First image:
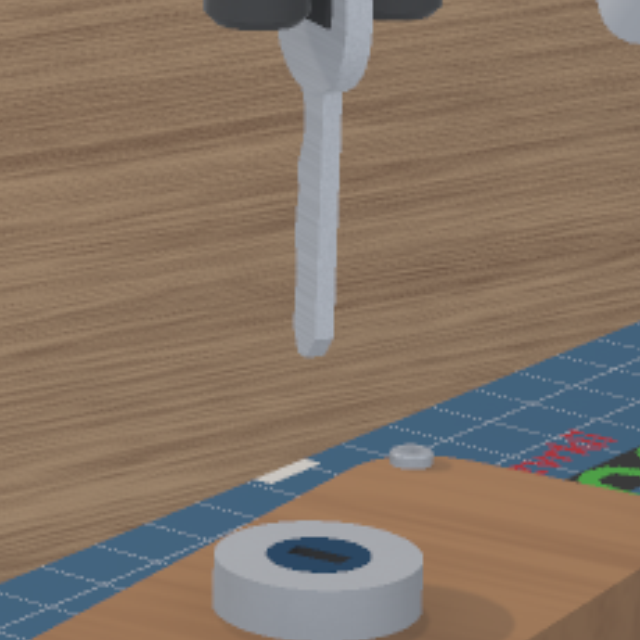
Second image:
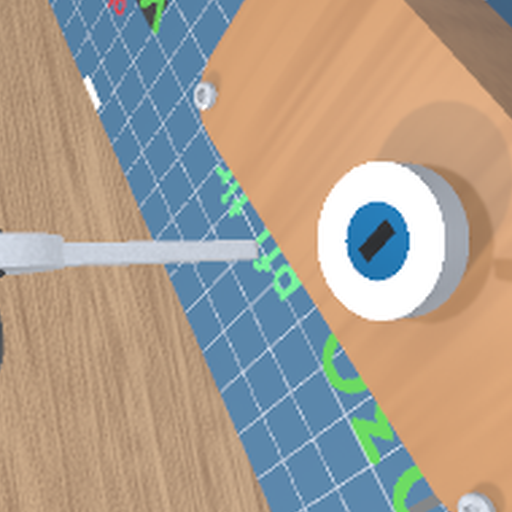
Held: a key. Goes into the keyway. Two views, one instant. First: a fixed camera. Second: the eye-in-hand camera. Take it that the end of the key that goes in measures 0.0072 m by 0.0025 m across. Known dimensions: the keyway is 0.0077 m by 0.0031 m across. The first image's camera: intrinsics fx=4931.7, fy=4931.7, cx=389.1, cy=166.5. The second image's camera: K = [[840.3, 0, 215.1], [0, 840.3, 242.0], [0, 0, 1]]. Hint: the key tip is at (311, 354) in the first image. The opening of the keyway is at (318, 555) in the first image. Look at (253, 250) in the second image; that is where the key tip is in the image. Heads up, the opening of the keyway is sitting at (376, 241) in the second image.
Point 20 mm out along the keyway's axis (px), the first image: (324, 401)
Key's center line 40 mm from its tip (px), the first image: (322, 37)
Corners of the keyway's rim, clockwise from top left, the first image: (285, 552), (297, 545), (352, 557), (340, 564)
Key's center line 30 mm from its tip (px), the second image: (75, 255)
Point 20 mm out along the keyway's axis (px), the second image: (291, 242)
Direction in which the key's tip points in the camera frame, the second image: [0.76, -0.01, 0.65]
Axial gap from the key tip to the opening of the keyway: 25 mm
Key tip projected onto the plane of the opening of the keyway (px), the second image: (364, 247)
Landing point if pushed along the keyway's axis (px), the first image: (304, 549)
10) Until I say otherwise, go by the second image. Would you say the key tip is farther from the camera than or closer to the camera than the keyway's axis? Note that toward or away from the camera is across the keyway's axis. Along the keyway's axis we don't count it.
Farther
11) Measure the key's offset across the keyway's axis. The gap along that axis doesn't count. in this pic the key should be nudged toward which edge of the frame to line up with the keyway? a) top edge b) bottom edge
a
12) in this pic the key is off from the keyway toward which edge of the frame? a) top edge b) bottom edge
b
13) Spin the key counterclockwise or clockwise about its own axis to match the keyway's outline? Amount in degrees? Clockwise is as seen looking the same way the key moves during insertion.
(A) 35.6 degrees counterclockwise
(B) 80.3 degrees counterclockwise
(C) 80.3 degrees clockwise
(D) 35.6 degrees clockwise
A
